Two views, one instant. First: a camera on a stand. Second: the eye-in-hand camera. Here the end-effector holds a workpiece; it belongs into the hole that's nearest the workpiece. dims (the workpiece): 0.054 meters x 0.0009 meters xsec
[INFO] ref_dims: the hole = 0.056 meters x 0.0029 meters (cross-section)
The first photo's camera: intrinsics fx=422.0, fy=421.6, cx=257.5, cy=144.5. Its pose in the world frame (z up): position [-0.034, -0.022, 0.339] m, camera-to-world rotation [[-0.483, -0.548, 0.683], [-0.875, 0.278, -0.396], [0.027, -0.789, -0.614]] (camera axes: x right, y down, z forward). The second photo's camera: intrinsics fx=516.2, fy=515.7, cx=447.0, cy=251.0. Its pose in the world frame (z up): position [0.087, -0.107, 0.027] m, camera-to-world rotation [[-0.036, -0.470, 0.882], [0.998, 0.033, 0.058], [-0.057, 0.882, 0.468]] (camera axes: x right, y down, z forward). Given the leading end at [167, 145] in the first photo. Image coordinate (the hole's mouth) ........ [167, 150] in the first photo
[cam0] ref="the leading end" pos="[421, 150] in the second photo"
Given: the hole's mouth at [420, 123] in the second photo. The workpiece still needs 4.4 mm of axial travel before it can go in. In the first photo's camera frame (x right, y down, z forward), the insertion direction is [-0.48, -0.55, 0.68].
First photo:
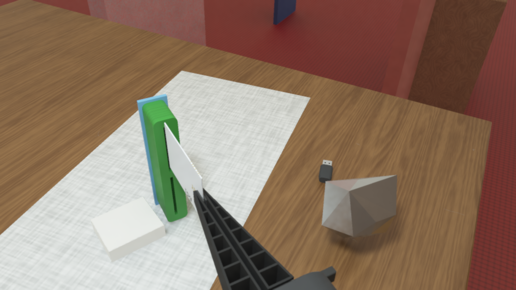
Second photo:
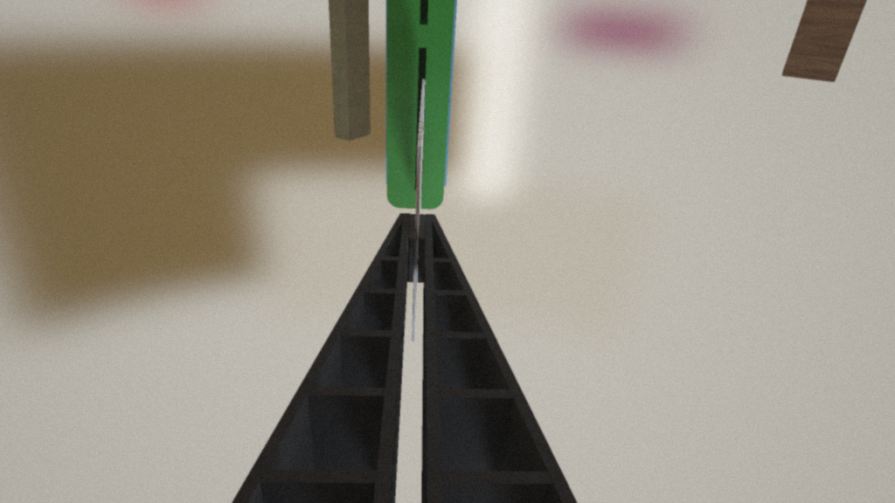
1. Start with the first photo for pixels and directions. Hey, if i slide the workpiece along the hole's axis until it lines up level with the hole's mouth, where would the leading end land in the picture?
[166, 143]

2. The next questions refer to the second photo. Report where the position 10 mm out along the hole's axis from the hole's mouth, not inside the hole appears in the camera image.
[420, 130]

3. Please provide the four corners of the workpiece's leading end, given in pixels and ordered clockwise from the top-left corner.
[422, 83], [425, 83], [420, 210], [418, 210]

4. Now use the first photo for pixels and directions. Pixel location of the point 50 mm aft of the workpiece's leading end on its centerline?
[187, 176]

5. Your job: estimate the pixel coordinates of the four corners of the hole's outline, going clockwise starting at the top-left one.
[163, 127], [166, 126], [172, 171], [169, 172]

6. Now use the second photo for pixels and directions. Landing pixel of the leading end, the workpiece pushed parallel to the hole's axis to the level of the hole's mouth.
[421, 147]

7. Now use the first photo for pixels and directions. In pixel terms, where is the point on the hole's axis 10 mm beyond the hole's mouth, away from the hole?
[171, 156]

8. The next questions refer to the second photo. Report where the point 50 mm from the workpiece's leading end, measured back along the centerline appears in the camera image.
[418, 198]

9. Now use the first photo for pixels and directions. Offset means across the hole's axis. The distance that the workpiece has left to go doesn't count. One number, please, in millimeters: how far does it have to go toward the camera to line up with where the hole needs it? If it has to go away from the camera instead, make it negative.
-9.2 mm

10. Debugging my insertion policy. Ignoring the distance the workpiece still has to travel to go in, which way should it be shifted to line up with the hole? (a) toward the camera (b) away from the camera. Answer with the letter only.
b

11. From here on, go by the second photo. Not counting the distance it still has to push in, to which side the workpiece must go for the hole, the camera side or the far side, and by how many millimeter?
To the camera side, 9.4 mm.

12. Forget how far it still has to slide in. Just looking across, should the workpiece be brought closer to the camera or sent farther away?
closer
